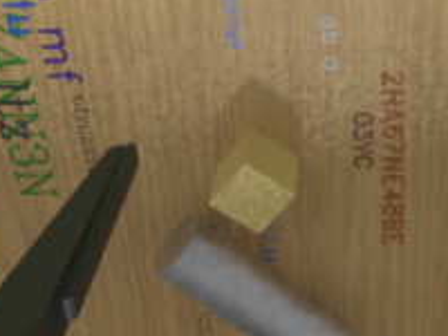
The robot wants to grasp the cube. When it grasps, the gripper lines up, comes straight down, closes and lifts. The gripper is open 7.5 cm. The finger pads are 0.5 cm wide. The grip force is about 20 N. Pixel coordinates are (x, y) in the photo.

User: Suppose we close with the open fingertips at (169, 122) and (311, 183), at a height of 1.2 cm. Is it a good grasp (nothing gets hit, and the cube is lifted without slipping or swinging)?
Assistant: Yes
